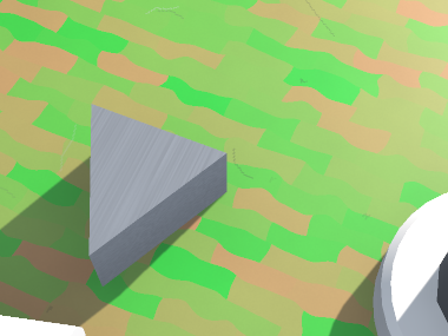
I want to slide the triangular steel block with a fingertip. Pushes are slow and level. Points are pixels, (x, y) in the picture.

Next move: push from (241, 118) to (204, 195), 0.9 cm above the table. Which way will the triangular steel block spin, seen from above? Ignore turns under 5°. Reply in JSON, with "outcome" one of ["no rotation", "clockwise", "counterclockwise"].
{"outcome": "clockwise"}
